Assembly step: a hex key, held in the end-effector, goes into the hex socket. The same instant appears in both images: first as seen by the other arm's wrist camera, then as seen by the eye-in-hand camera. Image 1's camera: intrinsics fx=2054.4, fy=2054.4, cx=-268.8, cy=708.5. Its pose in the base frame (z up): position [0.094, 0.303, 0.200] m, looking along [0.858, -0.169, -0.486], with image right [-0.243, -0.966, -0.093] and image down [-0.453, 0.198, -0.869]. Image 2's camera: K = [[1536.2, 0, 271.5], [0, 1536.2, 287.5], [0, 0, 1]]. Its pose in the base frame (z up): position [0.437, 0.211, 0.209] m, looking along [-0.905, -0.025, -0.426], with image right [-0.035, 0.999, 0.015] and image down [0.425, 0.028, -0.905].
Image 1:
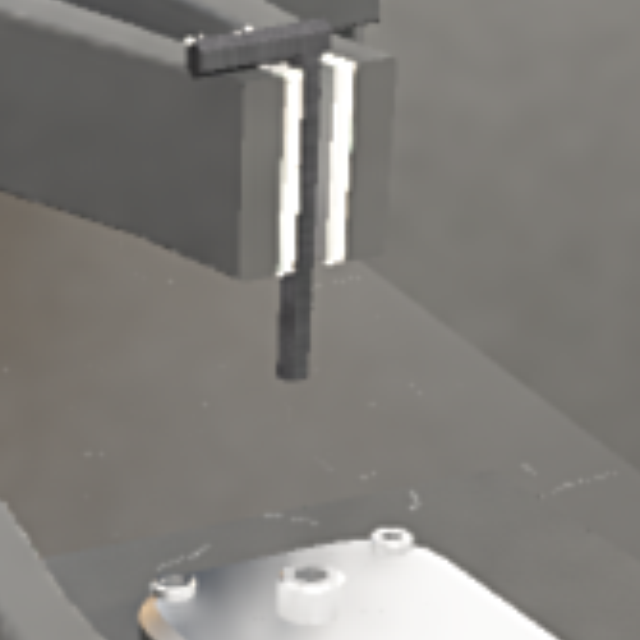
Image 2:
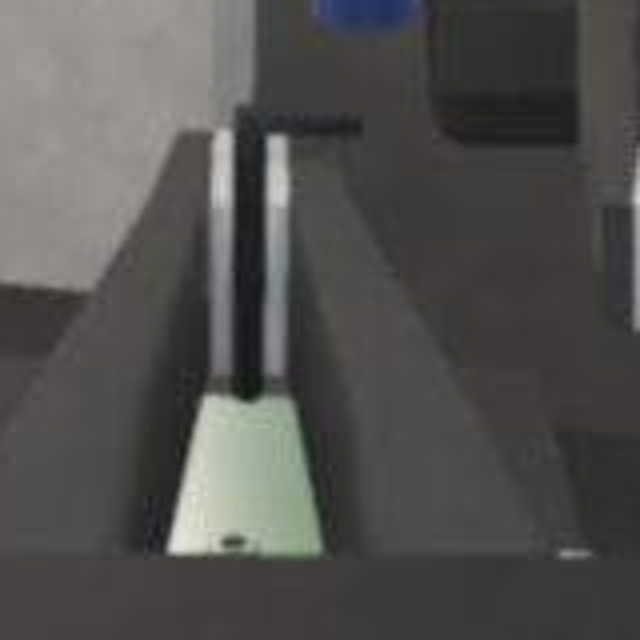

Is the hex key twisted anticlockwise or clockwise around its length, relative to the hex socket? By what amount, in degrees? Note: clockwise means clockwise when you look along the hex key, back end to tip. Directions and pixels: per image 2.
Unclear from this view: probably between 22° clockwise and 19° anticlockwise. I'd look again from closer, or from another side.
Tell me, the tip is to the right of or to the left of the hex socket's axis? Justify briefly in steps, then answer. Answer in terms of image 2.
Tip at (247,398), hex socket at (233,542)
Gap along the axis ≈ 22.1 mm
Pushed straight in, it lands at (246,555)
Its miss has a component of 13.0 px to the right
Scale that way ≈ 8.09 px/mm
Offset = 13.0 / 8.09 = 1.6 mm
Answer: right
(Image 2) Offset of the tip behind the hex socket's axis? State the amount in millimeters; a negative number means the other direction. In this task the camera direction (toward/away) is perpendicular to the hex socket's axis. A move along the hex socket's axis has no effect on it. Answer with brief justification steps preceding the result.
Image 2: tip at (247,398), hex socket at (233,542)
Image 1: tip at (292,376), hex socket at (310,574)
Let g be the gap along the axis, d the offset away from image 2's camera, and s the offset to the right in image 2
s ≈ 1.6 mm
In image 2 it looks 16.6 mm out along the axis: 0.82 g + 0.57 d = 16.6
In image 1 it looks 20.6 mm out along the axis: 0.9 g - 0.37 d - 0.23 s = 20.6
Solving: g = 22.2 mm, d = -2.8 mm
Answer: -2.8
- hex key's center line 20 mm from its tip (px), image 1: (300,186)
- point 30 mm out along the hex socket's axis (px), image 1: (323,308)
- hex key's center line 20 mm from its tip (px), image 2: (249,241)
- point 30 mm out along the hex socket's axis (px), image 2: (234,327)
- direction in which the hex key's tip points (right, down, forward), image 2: [-0.01, 0.90, 0.43]
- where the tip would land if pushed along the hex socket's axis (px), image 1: (284,567)
